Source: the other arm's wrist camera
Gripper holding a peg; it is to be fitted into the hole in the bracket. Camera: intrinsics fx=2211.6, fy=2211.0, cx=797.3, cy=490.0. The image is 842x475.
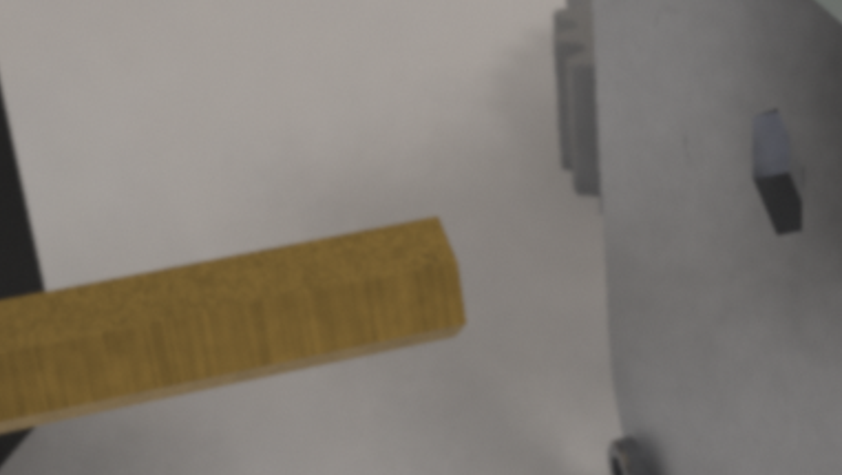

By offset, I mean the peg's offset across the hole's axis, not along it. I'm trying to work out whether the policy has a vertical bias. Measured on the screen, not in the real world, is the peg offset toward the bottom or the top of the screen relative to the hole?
Bottom
